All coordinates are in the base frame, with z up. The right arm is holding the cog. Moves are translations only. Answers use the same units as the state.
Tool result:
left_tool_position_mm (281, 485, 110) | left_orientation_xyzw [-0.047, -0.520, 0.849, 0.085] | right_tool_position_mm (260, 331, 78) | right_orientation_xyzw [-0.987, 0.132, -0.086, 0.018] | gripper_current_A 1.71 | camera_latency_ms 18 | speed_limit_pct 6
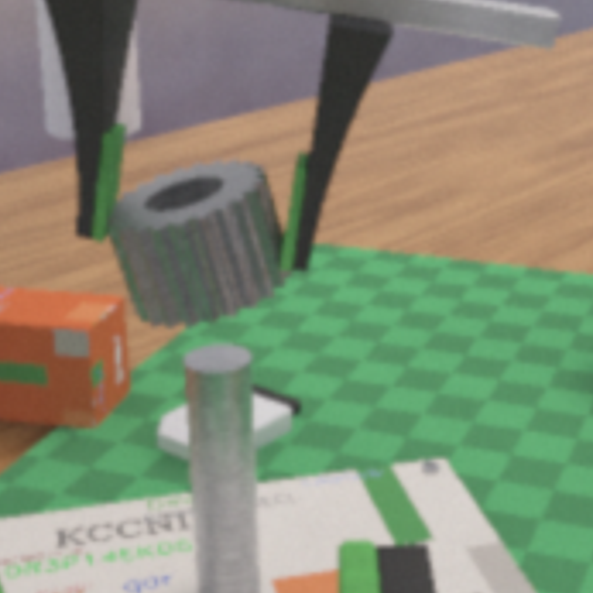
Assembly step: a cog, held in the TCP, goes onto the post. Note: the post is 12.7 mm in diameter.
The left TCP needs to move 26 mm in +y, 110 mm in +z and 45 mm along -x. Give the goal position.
(236, 511, 220)
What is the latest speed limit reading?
6%
